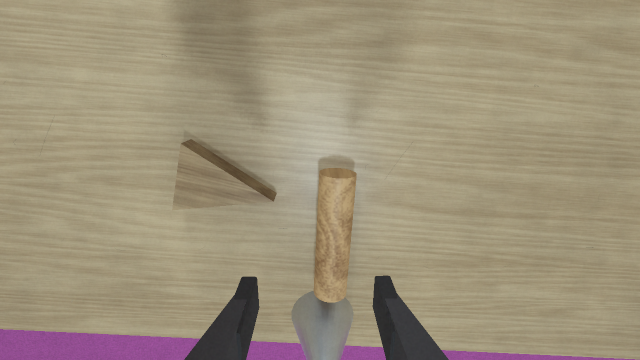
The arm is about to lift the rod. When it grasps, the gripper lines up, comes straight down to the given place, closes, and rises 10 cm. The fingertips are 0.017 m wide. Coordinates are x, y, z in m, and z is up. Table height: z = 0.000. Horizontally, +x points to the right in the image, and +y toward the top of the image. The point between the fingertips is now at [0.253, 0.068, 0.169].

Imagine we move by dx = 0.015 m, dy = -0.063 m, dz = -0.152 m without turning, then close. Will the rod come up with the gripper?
Yes

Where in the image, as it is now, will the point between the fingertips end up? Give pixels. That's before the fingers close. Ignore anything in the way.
[329, 245]

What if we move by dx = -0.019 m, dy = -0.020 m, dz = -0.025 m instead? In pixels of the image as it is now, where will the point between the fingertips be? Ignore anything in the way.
[283, 292]

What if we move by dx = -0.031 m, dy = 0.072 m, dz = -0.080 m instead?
[270, 127]

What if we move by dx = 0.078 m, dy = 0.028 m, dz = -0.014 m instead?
[464, 227]

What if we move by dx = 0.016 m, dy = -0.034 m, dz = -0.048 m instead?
[338, 286]

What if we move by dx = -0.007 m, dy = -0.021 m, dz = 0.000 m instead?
[303, 325]
